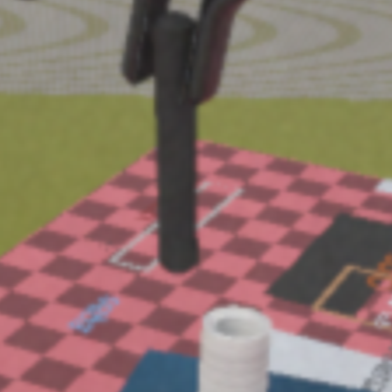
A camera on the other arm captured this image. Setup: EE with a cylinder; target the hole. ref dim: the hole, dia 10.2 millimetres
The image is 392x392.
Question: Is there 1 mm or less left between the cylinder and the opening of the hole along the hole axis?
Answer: no
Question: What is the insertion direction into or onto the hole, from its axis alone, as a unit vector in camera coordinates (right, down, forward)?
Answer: [-0.04, 0.89, 0.46]
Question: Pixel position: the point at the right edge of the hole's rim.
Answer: (260, 324)
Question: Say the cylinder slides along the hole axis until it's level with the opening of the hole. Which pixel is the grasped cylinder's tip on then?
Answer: (177, 306)
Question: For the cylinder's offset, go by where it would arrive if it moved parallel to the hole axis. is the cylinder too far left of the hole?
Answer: yes
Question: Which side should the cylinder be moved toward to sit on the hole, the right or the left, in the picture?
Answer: right
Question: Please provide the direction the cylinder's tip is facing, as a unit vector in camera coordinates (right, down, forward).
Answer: [0.02, 0.88, 0.47]
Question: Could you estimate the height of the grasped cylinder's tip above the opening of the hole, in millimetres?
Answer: 9.3 mm
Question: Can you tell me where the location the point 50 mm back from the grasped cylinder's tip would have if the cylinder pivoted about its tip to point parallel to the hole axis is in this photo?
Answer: (188, 44)
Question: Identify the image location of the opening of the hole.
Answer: (237, 323)
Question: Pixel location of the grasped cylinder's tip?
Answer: (178, 268)
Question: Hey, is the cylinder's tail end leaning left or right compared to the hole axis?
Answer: left
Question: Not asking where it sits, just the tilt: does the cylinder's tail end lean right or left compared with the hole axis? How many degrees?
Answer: left, 3°
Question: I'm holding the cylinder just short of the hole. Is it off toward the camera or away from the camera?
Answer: It's off away from the camera.
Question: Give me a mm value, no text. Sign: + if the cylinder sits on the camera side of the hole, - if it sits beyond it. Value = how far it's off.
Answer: -6.2
